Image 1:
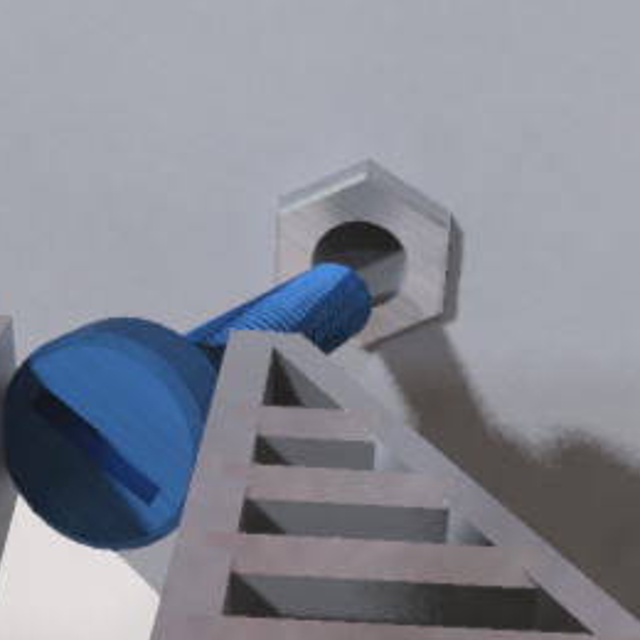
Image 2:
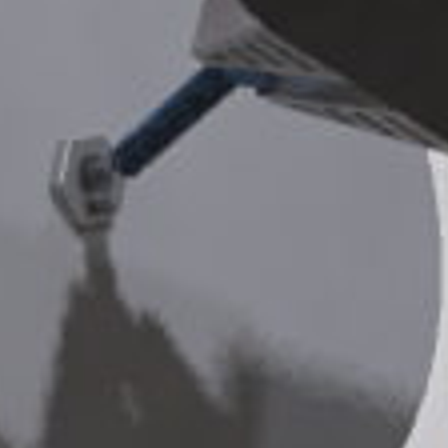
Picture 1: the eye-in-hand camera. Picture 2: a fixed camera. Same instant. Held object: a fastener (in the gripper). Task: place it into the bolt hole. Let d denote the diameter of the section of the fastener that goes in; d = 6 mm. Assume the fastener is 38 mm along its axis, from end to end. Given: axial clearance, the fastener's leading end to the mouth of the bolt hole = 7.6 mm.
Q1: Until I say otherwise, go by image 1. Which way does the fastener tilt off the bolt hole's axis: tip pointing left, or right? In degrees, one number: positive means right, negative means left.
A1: 15
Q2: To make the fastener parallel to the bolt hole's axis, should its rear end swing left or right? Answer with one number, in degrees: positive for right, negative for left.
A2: 15
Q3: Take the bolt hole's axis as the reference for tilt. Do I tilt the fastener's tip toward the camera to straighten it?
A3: Yes.
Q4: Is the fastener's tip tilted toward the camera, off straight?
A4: No.
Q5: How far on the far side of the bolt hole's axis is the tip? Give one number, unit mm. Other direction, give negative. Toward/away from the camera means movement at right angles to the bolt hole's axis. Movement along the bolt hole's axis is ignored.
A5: -1
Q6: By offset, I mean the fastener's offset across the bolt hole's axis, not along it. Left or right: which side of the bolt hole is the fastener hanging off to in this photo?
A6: left
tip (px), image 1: [334, 301]
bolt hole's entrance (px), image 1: [360, 265]
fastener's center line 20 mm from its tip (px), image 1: [233, 363]
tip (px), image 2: [123, 162]
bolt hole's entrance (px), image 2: [95, 177]
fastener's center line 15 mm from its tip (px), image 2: [175, 116]
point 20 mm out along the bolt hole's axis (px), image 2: [183, 156]
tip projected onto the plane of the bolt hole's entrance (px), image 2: [90, 170]
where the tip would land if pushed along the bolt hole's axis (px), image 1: [344, 256]
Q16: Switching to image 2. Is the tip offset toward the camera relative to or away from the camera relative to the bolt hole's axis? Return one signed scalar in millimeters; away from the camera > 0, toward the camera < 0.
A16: -1
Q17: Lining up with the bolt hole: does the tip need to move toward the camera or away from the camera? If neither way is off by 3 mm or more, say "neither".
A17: neither
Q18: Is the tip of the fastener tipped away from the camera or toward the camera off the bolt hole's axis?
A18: away
